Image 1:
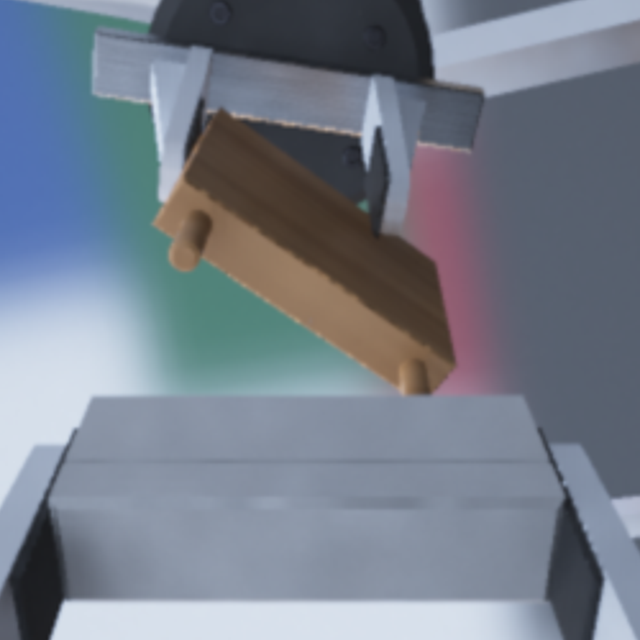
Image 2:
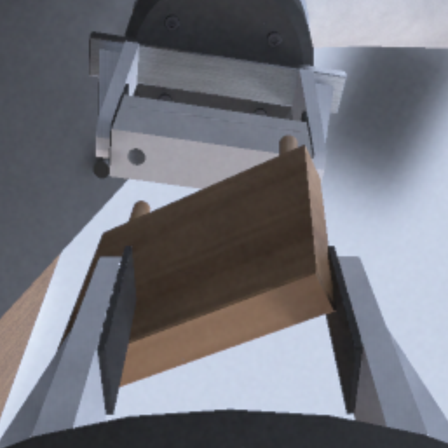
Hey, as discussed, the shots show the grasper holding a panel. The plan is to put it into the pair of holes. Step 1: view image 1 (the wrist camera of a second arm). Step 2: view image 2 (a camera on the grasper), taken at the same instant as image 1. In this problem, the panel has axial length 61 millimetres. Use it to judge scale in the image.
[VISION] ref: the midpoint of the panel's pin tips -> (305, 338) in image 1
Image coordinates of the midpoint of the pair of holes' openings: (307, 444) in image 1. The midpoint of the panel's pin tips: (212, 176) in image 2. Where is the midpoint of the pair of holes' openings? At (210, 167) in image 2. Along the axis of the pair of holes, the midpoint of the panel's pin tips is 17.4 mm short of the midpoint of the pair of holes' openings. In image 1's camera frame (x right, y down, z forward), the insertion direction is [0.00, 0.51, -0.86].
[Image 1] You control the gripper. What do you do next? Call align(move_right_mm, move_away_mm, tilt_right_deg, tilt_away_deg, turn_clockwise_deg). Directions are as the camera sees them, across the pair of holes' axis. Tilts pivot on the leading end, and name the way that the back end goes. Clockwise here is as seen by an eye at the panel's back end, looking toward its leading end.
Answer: align(0.2, 6.6, -2, 1, 35)

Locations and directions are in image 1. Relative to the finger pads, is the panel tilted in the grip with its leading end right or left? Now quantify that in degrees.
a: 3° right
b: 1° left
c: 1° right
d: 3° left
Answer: d

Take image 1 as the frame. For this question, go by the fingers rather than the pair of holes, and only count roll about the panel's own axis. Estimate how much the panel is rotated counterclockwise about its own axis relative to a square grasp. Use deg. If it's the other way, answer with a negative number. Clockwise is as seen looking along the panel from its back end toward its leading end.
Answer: 27
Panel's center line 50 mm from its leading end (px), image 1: (317, 223)
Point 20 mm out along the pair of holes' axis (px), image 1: (307, 375)
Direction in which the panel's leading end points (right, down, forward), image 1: [-0.04, 0.53, -0.85]
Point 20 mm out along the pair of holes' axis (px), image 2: (207, 206)
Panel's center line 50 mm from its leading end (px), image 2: (192, 302)
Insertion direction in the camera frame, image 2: [0.00, -0.62, 0.79]
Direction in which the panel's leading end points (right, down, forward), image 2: [0.04, -0.60, 0.80]
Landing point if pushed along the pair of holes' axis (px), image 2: (214, 144)
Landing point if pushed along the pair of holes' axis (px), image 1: (305, 395)

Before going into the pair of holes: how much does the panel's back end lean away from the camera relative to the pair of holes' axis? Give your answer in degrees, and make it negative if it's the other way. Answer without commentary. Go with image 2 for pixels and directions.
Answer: -1

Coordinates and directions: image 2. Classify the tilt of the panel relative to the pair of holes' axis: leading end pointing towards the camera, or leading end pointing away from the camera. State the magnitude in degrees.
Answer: Away, 1°
